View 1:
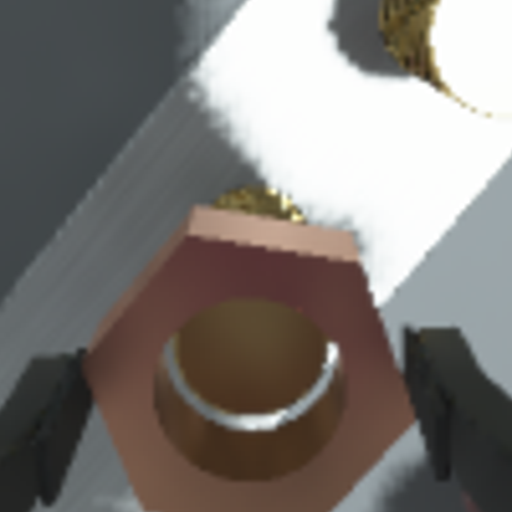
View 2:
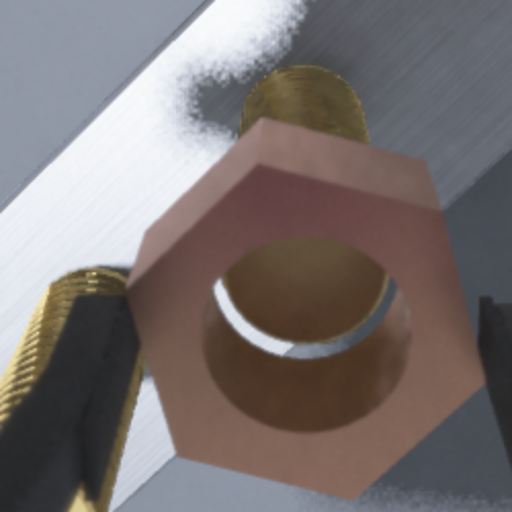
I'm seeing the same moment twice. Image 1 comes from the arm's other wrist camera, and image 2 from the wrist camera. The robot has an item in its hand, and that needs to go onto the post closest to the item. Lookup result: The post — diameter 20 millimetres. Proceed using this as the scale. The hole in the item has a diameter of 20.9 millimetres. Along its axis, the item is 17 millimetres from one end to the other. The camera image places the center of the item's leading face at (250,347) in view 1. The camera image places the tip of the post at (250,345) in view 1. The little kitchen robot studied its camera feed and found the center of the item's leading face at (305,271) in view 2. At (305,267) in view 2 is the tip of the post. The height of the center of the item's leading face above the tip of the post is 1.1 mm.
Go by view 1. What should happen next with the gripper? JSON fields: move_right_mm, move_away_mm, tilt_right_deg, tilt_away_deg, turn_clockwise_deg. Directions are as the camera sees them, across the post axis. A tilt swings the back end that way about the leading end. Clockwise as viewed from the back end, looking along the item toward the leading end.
{"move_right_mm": 0.0, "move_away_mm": 0.0, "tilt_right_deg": 0, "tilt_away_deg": 0, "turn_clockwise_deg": 0}
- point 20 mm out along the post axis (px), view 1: (249,398)
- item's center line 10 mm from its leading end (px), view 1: (250,372)
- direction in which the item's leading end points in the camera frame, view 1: [0.12, -0.25, 0.96]
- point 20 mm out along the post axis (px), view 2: (306,345)
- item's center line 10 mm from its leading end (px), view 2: (306,307)
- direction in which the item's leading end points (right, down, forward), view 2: [0.01, -0.21, 0.98]
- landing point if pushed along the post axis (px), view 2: (305,267)
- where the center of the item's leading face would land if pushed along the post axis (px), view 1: (250,345)
